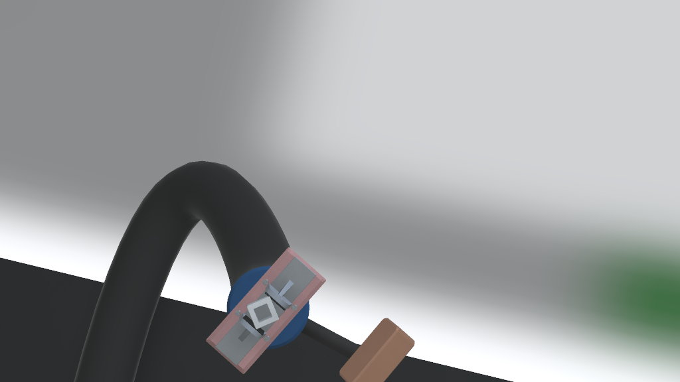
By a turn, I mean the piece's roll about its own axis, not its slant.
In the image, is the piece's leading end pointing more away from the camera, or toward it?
toward
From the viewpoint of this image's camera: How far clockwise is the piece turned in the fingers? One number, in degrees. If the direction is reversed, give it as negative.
25.7
